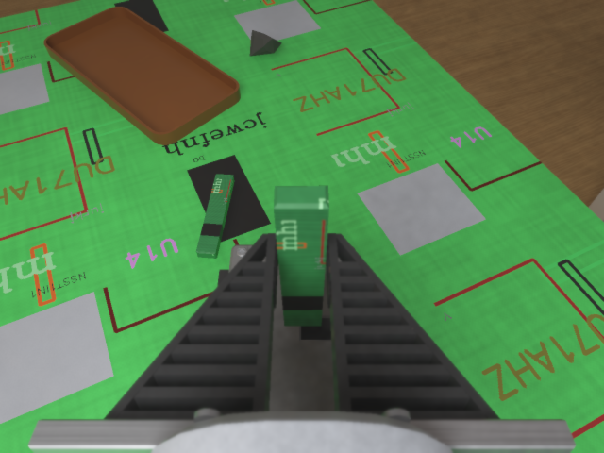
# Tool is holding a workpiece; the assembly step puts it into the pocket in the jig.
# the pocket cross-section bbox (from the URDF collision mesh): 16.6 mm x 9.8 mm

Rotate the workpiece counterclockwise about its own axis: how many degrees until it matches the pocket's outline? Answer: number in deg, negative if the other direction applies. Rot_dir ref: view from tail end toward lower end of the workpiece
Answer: -0.3

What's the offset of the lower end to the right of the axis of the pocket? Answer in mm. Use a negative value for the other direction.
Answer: -7.6

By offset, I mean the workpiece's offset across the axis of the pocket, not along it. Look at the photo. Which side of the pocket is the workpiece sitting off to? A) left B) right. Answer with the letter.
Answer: A

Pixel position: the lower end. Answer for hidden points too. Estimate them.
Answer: (302, 317)

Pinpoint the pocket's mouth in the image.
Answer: (320, 328)

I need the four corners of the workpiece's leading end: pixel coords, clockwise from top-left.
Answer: (287, 311), (318, 311), (318, 324), (286, 324)

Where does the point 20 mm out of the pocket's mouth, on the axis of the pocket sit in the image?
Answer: (322, 307)

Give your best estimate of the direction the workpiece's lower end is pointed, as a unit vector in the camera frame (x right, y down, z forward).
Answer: [0.01, 0.58, 0.82]

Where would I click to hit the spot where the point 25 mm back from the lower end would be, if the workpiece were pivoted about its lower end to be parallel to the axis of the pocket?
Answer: (302, 288)

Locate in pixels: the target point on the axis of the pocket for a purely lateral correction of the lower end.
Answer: (321, 318)

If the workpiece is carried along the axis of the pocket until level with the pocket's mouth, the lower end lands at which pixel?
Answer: (302, 327)
